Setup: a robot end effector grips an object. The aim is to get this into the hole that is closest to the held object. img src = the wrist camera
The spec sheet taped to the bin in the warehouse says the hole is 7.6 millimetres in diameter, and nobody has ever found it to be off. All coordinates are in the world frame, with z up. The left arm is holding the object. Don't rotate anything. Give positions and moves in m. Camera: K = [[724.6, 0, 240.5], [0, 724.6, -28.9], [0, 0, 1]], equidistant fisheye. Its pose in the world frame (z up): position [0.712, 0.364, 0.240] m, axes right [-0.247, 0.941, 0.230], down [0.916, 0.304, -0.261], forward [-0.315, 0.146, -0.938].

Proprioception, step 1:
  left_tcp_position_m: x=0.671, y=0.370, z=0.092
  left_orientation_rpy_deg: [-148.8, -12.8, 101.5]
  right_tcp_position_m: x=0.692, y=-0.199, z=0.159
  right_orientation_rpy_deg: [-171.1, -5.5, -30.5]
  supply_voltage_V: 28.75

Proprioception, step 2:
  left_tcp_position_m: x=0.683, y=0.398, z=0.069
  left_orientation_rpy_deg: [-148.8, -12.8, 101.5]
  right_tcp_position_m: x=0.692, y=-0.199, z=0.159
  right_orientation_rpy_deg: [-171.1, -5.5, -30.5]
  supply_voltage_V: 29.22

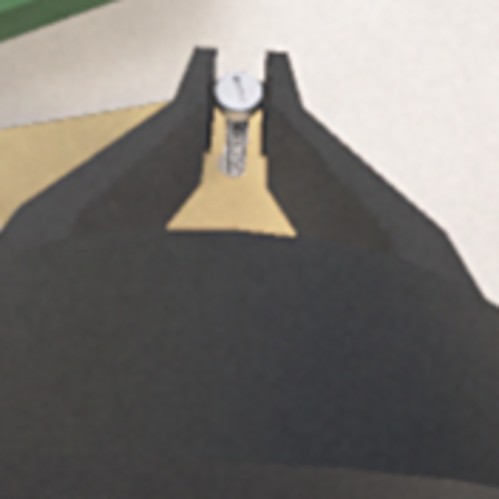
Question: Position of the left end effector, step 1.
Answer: x=0.671, y=0.370, z=0.092
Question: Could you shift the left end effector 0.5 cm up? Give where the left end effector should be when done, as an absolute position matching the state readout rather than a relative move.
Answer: x=0.683, y=0.398, z=0.074
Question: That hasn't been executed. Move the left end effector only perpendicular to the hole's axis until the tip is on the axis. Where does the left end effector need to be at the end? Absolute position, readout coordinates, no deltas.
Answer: x=0.682, y=0.398, z=0.069
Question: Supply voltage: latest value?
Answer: 29.22 V
